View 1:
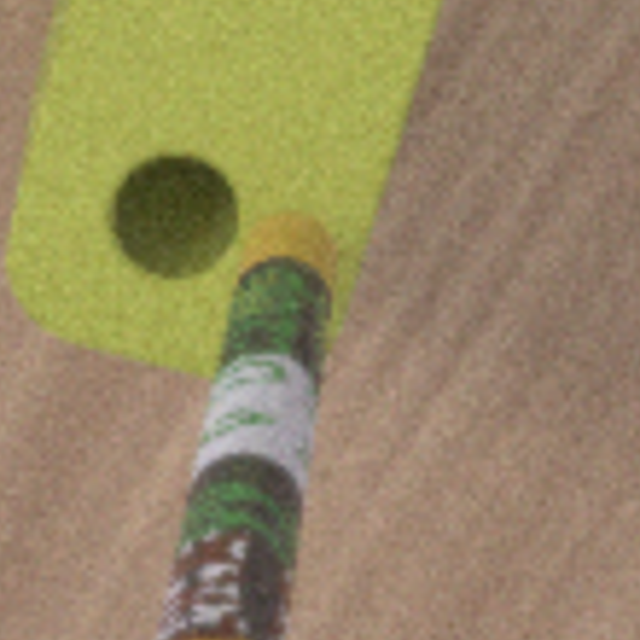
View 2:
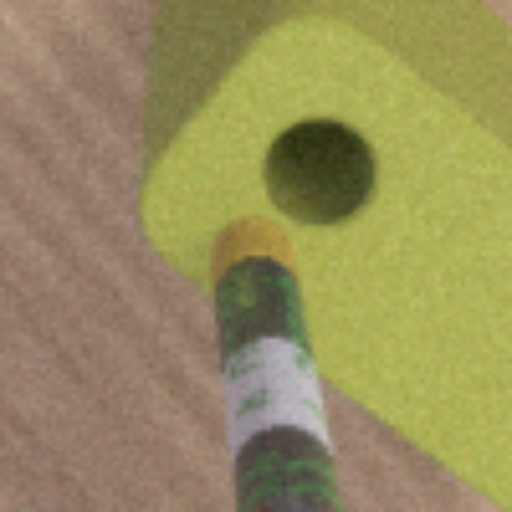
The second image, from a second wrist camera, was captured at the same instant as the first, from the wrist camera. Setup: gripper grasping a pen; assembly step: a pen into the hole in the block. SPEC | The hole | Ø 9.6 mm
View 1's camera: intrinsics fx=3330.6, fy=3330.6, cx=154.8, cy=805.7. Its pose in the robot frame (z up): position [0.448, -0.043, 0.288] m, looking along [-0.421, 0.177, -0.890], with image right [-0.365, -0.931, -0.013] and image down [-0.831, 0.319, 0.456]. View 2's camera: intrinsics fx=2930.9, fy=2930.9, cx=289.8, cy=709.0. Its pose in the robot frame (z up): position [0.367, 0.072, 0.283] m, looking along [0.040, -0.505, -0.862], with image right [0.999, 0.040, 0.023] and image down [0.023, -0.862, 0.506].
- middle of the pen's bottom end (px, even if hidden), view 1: (291, 254)

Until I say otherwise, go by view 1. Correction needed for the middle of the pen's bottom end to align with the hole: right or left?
left
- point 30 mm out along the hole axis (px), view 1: (173, 354)
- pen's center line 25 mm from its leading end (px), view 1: (270, 366)
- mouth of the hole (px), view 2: (318, 175)
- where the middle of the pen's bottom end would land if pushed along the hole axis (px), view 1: (291, 252)

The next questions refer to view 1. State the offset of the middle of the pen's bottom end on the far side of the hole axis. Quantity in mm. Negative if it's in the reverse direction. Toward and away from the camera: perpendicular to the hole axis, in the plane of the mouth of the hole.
+2.8

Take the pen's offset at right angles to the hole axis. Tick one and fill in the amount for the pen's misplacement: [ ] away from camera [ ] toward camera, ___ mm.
Away from camera, 2.8 mm
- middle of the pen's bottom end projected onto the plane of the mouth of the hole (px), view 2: (251, 252)
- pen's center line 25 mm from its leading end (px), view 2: (265, 351)

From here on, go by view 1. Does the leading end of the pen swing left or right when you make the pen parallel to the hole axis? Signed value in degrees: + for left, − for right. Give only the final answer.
+5
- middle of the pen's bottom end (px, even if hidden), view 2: (251, 254)
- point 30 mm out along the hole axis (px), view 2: (330, 313)
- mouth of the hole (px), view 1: (176, 220)

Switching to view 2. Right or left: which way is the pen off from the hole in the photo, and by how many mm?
Left, 6.1 mm
